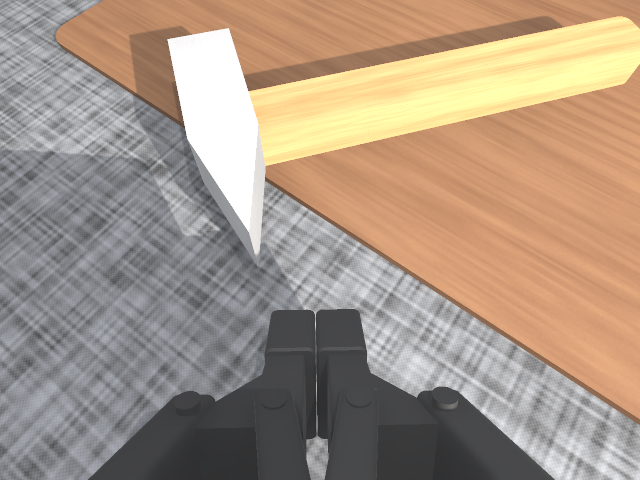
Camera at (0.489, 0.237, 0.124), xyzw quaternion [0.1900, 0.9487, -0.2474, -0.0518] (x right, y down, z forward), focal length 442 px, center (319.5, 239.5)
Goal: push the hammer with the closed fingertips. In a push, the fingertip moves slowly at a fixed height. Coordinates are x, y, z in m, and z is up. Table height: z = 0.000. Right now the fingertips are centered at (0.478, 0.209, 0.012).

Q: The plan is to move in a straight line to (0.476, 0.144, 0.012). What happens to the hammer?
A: It slides, and turns clockwise by about 15° (seen from above).
